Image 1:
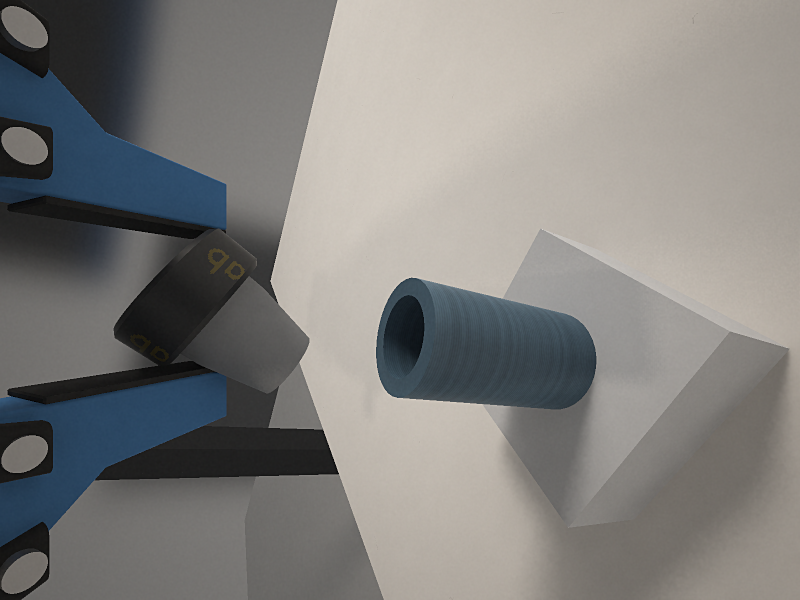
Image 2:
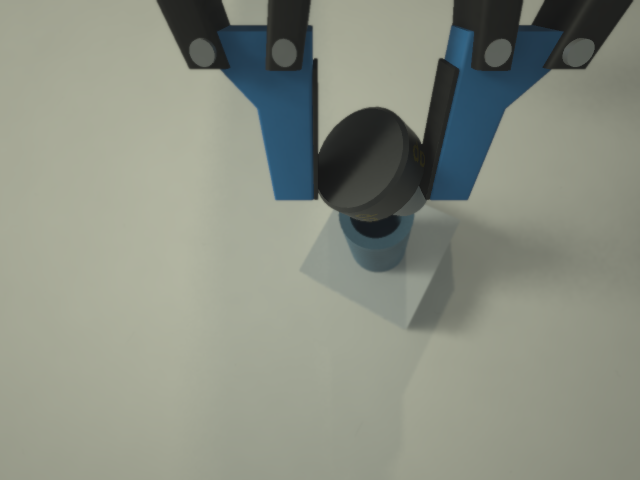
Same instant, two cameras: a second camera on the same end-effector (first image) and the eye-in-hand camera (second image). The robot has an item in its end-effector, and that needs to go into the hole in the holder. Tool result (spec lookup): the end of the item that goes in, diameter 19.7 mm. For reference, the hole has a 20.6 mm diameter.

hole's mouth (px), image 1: [401, 336]
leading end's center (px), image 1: [287, 364]
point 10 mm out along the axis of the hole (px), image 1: [364, 330]
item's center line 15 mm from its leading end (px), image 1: [229, 322]
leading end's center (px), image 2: [406, 193]
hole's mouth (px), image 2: [375, 213]
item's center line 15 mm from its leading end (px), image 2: [383, 177]
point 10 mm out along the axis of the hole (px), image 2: [375, 204]
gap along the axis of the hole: 25.6 mm
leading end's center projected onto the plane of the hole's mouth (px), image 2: [402, 219]
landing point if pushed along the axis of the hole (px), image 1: [390, 374]
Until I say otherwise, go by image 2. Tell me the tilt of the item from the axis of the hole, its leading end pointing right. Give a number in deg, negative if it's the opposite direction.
28
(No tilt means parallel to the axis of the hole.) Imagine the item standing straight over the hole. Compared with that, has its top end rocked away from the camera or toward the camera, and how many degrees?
Toward the camera, 4 degrees.
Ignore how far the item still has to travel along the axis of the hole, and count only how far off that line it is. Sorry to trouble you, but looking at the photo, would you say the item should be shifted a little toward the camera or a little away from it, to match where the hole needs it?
away
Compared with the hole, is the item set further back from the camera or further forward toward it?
Further forward
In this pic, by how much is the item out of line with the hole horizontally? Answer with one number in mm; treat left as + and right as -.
-10.3 mm
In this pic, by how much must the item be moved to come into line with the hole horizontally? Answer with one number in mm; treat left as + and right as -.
+10.3 mm
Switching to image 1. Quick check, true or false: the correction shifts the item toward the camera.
True
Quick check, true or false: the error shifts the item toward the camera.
False
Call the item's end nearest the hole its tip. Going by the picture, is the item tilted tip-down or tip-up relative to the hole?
tip-down
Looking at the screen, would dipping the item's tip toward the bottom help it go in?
No
